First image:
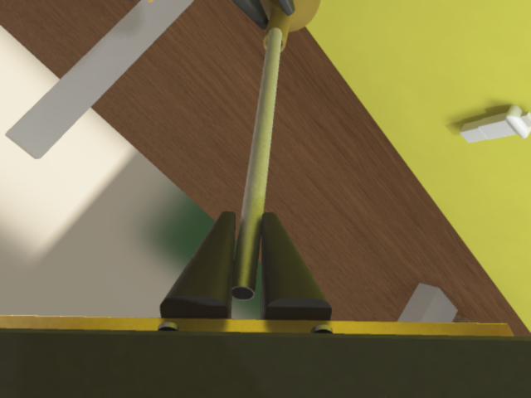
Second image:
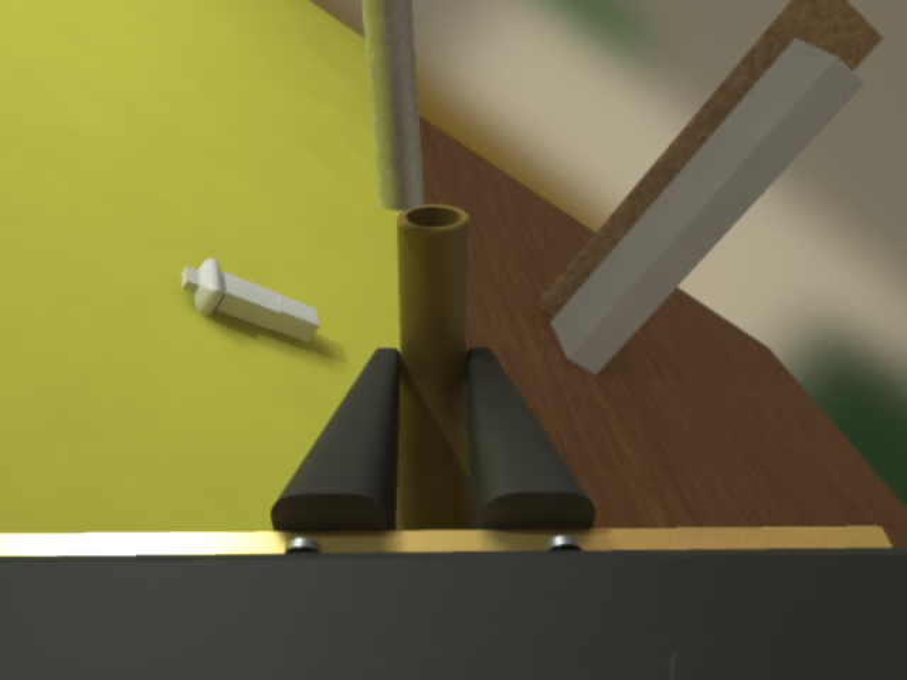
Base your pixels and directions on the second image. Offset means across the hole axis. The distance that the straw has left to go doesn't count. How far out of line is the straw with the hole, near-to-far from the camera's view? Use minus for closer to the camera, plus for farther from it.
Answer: -6 mm
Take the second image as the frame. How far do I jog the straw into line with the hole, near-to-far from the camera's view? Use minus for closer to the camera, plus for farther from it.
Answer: +6 mm
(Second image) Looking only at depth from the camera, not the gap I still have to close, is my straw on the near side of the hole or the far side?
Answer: It's on the near side.
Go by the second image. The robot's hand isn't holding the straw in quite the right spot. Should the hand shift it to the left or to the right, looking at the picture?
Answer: It should shift it to the right.
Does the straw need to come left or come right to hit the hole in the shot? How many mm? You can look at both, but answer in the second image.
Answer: Right, 5 mm
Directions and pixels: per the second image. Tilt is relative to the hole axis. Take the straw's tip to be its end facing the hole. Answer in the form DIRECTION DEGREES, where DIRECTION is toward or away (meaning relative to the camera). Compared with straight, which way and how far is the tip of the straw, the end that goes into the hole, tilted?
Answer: toward 2
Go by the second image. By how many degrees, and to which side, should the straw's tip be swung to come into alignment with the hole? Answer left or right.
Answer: 3 degrees, left
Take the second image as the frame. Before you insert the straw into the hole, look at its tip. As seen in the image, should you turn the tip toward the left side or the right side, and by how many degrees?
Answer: The left side, 3 degrees
